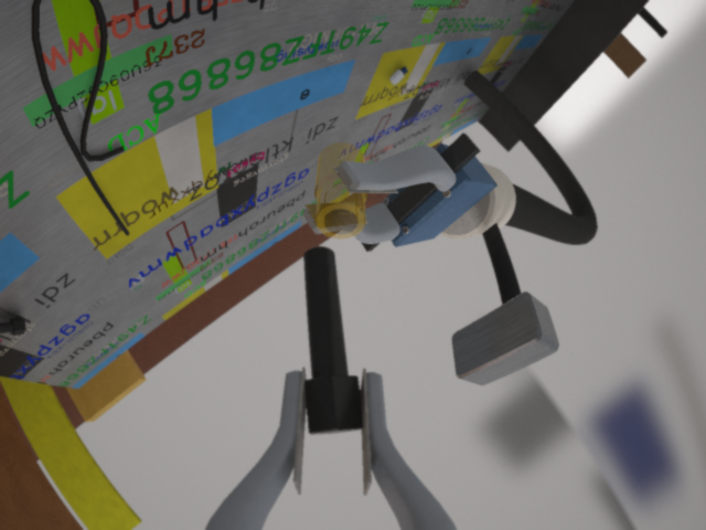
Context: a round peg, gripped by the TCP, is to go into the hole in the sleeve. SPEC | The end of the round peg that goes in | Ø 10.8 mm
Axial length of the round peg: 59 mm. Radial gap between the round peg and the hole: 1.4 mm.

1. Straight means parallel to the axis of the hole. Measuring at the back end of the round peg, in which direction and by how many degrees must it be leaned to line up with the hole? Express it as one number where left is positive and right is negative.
+7°
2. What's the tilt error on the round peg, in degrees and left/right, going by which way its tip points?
7° left
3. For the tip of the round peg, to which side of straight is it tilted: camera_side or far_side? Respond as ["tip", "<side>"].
["tip", "camera_side"]
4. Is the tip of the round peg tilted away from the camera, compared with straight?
No
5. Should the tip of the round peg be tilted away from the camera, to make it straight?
Yes
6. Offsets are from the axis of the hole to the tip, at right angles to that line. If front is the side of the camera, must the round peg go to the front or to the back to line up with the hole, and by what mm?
To the back, 3 mm.
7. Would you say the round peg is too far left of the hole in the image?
Yes
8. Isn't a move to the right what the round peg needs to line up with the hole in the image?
Yes
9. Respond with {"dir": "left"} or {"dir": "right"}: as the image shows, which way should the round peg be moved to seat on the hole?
{"dir": "right"}
